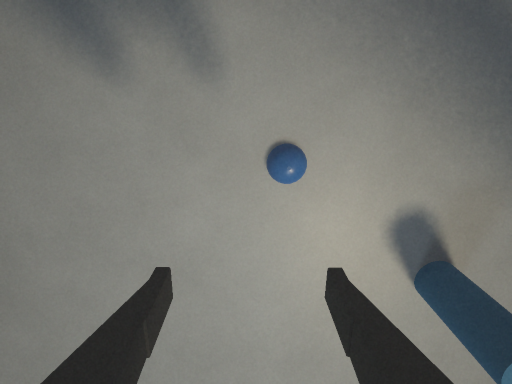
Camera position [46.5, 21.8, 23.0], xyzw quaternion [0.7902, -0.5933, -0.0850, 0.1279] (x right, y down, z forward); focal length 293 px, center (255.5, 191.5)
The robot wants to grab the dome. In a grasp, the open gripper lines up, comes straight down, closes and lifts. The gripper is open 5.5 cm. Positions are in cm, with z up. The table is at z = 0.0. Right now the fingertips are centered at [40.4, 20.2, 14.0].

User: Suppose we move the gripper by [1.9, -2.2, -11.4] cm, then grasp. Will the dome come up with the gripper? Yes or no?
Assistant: No
